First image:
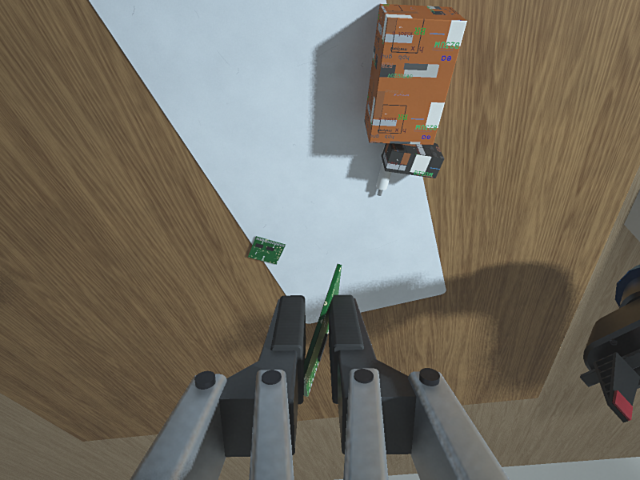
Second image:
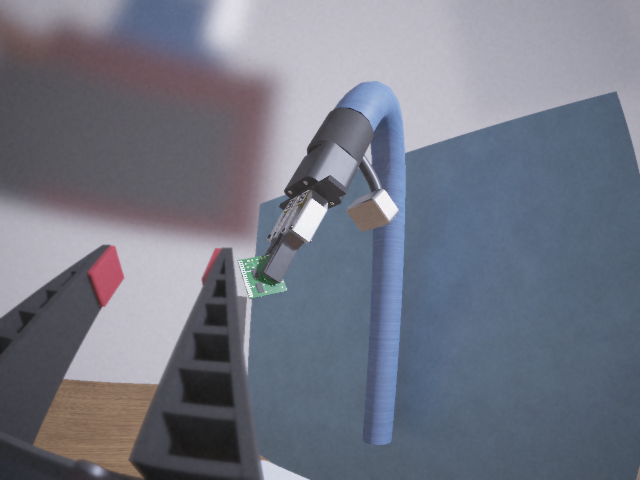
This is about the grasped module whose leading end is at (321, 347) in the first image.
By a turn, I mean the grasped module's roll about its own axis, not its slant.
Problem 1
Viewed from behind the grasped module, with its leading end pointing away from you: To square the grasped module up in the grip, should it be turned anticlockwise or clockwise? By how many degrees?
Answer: 19° anticlockwise
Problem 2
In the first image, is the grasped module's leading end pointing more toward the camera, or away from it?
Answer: away
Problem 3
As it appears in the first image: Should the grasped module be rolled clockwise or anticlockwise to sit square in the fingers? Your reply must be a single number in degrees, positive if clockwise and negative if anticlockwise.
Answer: -19
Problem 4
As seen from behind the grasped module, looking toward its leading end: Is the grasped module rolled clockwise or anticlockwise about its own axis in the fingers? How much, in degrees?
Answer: 19° clockwise
